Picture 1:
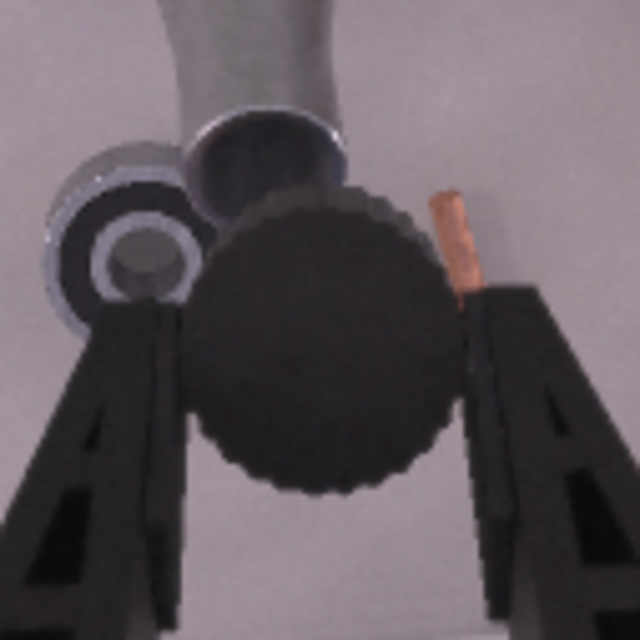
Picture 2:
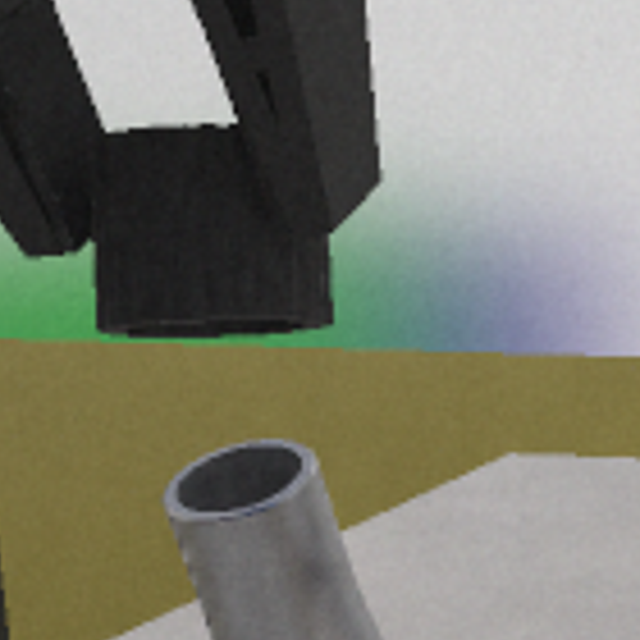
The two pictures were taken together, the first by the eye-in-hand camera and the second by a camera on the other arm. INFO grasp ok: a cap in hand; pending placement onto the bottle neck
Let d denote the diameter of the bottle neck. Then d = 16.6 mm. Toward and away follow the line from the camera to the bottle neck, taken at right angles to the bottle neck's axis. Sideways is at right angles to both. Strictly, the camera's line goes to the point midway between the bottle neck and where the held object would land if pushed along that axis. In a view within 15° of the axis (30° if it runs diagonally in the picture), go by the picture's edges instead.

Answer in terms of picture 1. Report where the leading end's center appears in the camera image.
(322, 310)

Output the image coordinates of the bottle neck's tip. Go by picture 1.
(265, 174)

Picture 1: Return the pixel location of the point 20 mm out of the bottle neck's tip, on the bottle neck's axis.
(279, 312)

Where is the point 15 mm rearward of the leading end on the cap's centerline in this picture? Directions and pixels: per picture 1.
(322, 340)

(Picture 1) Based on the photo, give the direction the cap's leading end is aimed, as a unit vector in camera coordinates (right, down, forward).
[0.03, -0.05, 1.00]

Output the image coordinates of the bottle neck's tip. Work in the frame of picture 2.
(239, 478)

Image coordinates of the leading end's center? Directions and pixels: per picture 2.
(217, 328)

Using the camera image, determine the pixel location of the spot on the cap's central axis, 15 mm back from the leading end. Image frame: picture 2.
(210, 187)

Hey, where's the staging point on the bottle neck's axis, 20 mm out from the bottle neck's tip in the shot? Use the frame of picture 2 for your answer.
(184, 320)

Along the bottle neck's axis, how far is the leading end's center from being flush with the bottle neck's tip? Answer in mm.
19 mm

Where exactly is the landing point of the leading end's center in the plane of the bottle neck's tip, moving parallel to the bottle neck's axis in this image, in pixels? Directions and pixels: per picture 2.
(269, 481)

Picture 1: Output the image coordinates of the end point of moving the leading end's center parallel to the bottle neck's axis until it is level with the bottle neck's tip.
(305, 177)

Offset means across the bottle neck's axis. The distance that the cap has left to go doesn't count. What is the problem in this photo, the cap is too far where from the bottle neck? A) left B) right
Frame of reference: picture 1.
B

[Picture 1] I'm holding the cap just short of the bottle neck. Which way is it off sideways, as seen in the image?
Right.

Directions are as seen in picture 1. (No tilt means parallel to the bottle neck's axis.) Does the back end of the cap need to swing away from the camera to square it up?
Yes

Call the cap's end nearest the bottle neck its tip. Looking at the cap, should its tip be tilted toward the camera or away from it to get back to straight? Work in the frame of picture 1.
toward

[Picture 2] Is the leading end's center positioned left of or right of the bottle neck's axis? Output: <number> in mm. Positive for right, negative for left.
+3

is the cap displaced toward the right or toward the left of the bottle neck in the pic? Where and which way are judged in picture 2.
toward the right
